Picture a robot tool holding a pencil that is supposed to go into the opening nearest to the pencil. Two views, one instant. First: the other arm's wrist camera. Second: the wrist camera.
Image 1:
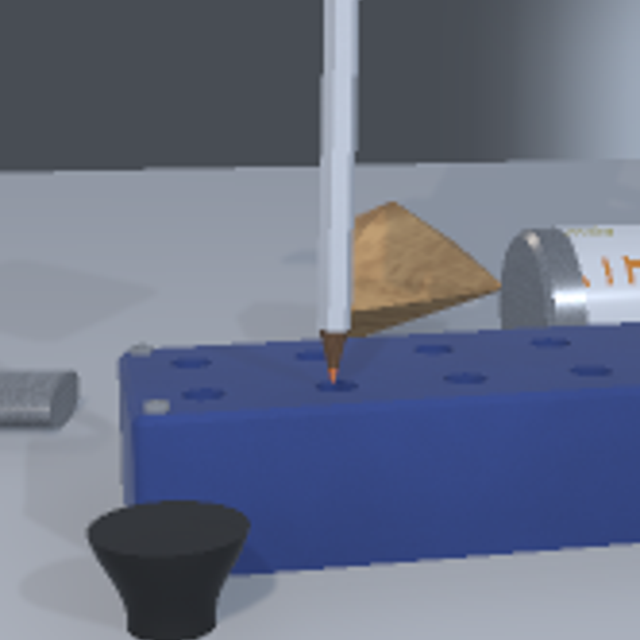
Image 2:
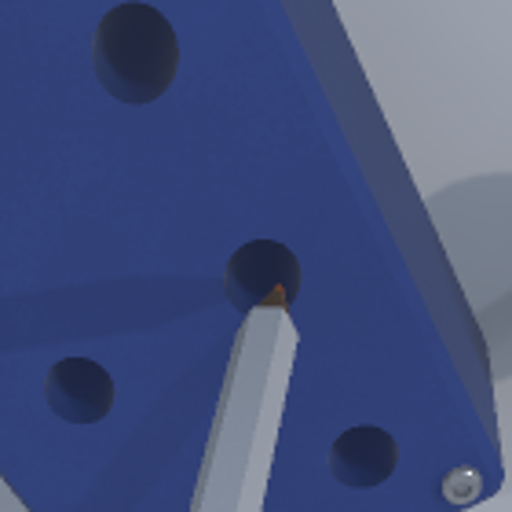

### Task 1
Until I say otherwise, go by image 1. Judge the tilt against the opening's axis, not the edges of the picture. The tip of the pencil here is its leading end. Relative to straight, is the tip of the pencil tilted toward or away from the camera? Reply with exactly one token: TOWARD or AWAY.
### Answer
TOWARD
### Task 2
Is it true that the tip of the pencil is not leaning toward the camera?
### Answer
No
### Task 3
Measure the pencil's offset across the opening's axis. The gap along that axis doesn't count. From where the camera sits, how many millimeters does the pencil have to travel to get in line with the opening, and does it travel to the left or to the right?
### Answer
1 mm, to the right
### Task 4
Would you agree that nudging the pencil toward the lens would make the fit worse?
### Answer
Yes
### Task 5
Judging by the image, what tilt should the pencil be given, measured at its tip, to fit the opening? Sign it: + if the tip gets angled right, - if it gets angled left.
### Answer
2°
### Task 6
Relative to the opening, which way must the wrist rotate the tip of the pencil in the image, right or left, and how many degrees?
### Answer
Right, 2 degrees
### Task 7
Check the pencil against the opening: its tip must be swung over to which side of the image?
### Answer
Right
